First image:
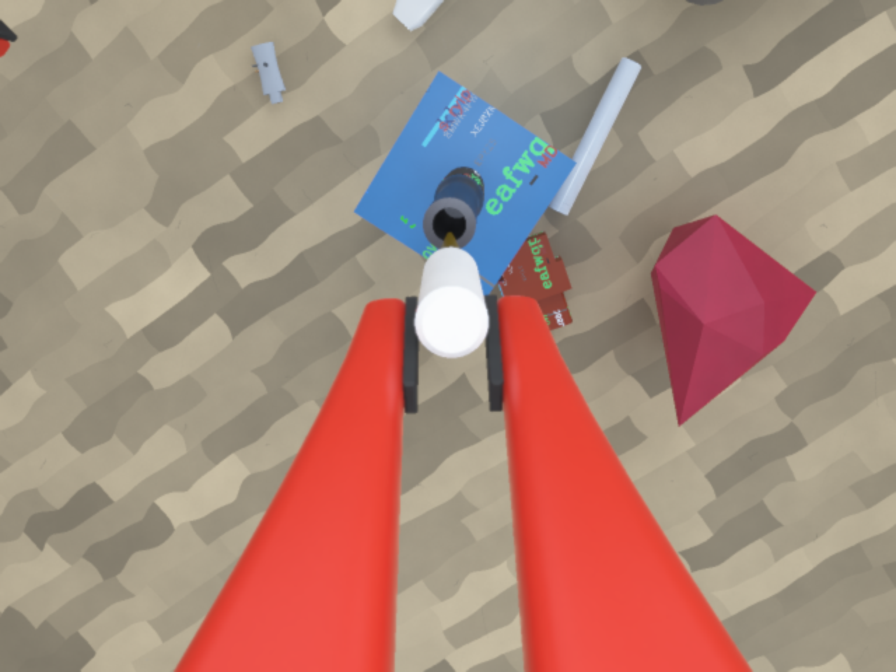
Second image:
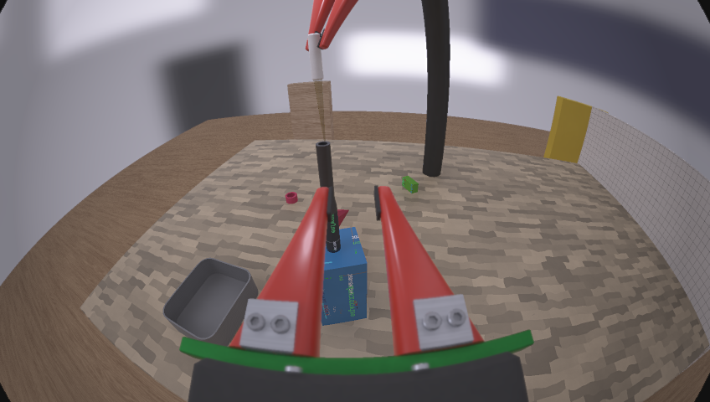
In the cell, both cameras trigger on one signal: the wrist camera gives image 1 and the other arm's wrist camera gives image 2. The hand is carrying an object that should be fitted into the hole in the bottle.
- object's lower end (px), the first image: (449, 235)
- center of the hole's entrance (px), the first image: (449, 224)
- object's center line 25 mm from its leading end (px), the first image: (450, 250)
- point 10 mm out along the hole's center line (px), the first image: (447, 229)
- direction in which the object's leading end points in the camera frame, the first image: [0.00, -0.25, 0.97]
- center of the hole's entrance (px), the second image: (322, 143)
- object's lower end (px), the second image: (324, 141)
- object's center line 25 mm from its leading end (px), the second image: (321, 113)
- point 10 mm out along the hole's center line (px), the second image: (321, 132)
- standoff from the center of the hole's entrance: 1.6 mm
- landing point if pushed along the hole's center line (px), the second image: (324, 142)
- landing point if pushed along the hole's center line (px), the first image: (450, 234)
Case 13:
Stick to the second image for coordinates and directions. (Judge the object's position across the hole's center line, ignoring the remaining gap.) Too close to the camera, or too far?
Too far.
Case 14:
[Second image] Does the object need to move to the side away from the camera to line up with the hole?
No
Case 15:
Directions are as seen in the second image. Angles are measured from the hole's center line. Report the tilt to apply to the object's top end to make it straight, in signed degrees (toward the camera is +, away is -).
+2°
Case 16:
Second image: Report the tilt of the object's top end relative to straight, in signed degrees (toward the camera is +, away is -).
-2°
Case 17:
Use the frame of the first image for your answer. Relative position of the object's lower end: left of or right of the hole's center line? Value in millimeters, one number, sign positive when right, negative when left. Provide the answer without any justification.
0.2
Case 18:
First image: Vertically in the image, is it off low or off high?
Low
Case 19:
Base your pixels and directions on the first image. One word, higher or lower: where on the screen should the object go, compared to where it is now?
higher
